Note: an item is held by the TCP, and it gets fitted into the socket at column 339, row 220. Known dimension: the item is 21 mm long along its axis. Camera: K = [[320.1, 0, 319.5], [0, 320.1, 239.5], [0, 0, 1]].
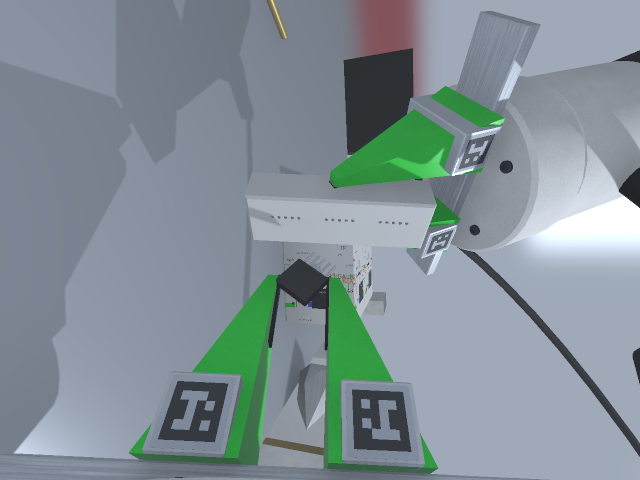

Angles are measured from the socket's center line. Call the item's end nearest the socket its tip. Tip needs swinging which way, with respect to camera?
Toward the camera.

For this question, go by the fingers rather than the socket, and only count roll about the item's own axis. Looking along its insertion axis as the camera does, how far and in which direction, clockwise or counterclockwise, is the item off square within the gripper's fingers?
It's 6° clockwise off square in the fingers.

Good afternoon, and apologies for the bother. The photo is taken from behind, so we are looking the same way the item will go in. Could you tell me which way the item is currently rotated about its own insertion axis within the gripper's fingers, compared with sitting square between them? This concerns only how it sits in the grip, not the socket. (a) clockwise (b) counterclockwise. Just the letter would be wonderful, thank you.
a

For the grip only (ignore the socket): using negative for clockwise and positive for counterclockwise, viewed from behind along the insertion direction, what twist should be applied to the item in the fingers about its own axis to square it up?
6°

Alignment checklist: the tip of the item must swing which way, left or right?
left

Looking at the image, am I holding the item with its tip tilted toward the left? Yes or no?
No

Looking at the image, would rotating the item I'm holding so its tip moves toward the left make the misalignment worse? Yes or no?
No

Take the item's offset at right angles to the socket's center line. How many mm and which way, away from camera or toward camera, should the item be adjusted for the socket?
11.2 mm toward the camera.

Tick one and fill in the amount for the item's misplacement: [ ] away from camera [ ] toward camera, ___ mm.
Away from camera, 11.2 mm

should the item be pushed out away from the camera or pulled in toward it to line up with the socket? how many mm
pulled in toward the camera, 11.2 mm

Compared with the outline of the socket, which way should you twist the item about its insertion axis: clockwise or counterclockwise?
Twist it counterclockwise.

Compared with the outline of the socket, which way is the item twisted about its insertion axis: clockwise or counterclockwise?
It's twisted clockwise.

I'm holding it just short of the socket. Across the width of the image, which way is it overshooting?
To the left.

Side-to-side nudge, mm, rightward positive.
5.2 mm
